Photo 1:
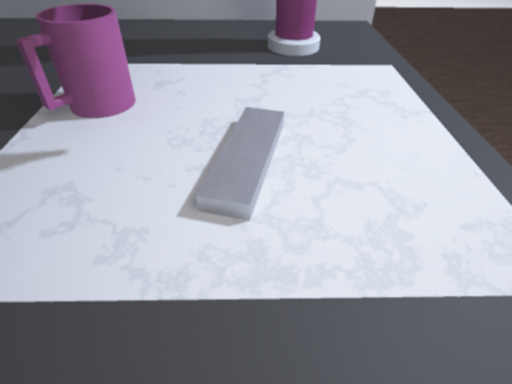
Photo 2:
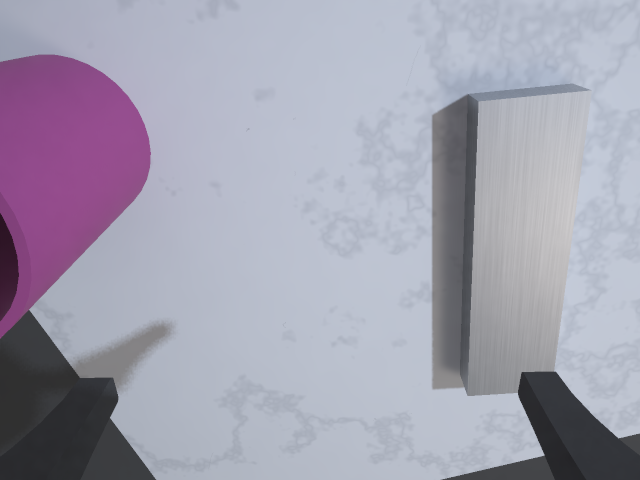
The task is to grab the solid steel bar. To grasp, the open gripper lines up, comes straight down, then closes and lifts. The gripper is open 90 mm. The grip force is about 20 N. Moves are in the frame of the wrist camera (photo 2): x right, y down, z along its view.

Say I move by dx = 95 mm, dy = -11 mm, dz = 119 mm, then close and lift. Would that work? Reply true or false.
false

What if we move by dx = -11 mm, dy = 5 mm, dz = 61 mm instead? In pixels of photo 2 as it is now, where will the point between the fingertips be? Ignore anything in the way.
(286, 346)

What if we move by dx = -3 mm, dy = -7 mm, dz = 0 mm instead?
(303, 354)
